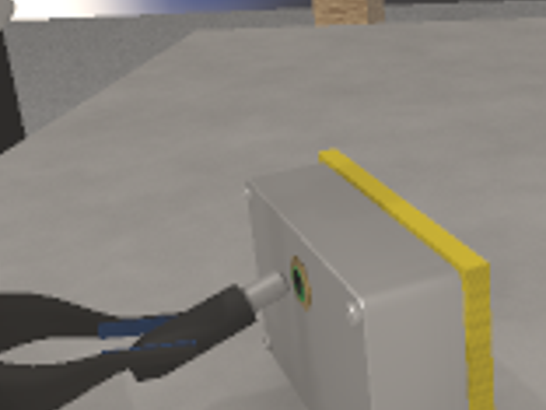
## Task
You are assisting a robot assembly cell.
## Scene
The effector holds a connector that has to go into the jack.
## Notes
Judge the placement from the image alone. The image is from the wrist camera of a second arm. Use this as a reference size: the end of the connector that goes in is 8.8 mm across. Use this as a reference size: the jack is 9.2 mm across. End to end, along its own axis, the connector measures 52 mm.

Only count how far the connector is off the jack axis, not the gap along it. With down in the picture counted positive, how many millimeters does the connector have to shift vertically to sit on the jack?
2.2 mm

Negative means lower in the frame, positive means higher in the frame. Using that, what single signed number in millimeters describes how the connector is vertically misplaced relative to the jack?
+2.2 mm

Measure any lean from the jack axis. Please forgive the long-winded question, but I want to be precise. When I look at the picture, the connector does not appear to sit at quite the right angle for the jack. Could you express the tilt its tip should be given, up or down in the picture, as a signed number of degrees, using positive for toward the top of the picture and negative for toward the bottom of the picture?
-15°

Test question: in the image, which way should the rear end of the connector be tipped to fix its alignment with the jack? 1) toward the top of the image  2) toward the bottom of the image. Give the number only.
1
